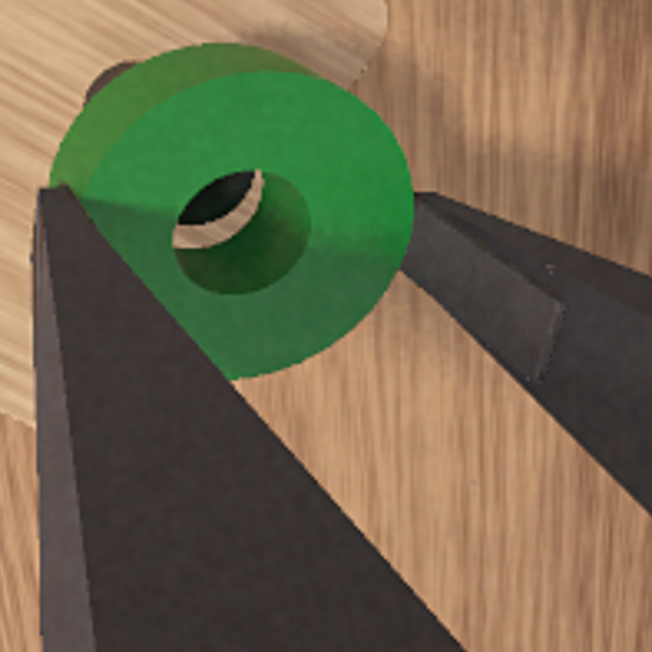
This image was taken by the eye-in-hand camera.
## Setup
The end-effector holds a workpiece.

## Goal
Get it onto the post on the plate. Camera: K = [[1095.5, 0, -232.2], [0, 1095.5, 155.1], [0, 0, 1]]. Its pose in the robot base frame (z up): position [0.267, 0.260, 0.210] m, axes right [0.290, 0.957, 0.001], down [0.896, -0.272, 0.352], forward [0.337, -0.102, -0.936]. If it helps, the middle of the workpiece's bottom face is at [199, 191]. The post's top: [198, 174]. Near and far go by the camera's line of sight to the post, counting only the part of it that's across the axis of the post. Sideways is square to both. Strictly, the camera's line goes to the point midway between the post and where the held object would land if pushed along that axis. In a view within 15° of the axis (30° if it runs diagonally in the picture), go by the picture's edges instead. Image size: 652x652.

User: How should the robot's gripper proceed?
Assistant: Move the workpiece 1.8 mm to the right. Then guide it straight on.

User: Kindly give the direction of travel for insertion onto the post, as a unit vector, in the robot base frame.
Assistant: [0.00, 0.00, -1.00]

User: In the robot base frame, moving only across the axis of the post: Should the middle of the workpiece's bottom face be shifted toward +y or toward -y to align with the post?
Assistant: +y

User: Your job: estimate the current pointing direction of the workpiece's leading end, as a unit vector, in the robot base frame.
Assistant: [0.01, 0.00, -1.00]

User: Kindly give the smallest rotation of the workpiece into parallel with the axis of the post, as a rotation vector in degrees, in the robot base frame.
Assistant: [0, 1, 0]
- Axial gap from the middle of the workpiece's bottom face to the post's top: 3.6 mm
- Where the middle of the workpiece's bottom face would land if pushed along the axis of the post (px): [191, 183]
